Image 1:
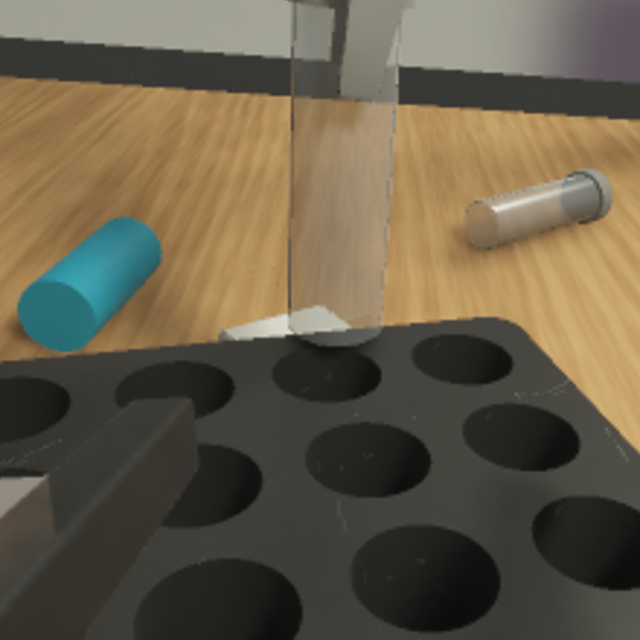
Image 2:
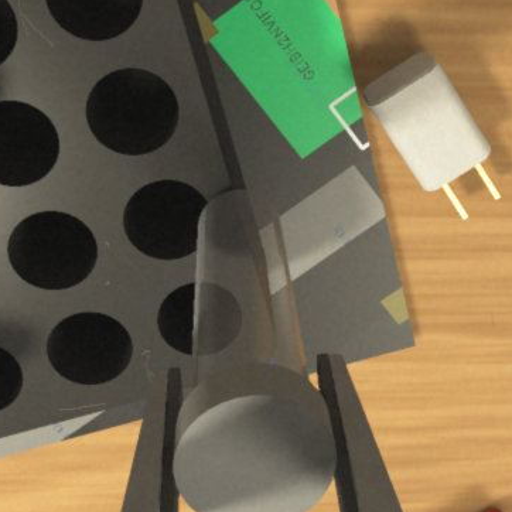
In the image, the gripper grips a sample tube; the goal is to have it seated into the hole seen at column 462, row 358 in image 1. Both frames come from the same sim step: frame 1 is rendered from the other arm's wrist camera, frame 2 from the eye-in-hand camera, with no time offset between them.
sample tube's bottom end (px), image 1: (334, 327)
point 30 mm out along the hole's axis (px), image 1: (475, 238)
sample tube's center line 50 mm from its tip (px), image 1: (343, 120)
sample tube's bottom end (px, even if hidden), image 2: (239, 225)
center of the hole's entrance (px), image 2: (199, 319)
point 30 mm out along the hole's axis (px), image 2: (197, 392)
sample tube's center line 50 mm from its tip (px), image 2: (247, 340)
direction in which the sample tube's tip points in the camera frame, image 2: [-0.08, -0.26, 0.96]
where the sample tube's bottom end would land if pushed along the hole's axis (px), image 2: (239, 223)
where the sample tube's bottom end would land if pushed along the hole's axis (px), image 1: (334, 332)

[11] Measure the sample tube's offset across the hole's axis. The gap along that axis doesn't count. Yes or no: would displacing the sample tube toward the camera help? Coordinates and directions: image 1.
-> Yes

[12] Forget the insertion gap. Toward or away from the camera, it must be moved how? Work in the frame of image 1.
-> Toward the camera

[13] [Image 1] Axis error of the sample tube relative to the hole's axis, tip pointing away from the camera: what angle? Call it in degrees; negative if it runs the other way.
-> 0

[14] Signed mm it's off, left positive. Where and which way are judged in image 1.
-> 30.4 mm

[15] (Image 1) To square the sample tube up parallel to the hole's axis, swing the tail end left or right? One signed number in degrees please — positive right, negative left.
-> 0

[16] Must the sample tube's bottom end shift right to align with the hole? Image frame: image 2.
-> no

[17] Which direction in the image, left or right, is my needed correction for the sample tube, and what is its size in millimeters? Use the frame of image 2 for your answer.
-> Left, 11.2 mm
